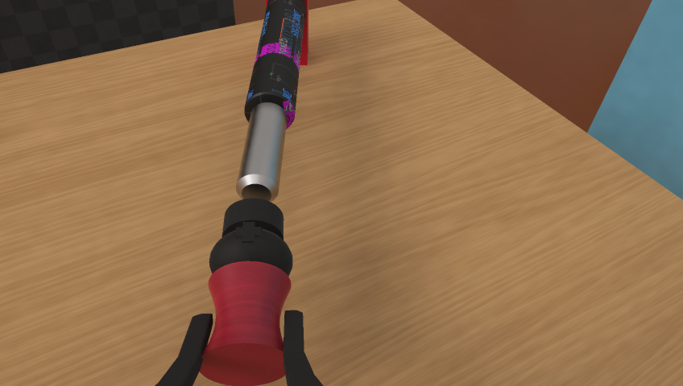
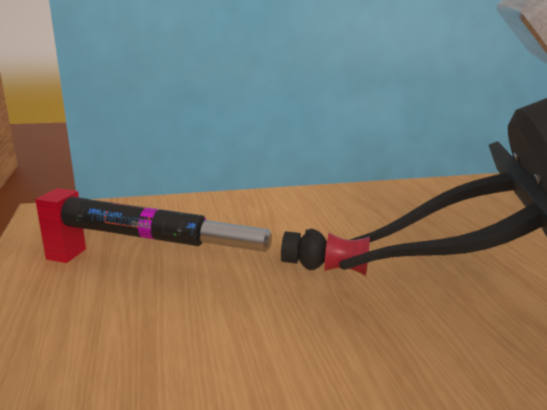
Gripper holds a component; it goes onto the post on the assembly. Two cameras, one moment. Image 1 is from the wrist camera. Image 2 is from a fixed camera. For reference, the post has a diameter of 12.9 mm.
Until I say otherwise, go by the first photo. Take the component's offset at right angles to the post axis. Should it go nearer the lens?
Yes
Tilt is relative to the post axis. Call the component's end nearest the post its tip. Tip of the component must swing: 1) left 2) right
2
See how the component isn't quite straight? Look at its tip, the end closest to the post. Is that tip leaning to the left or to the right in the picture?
Left
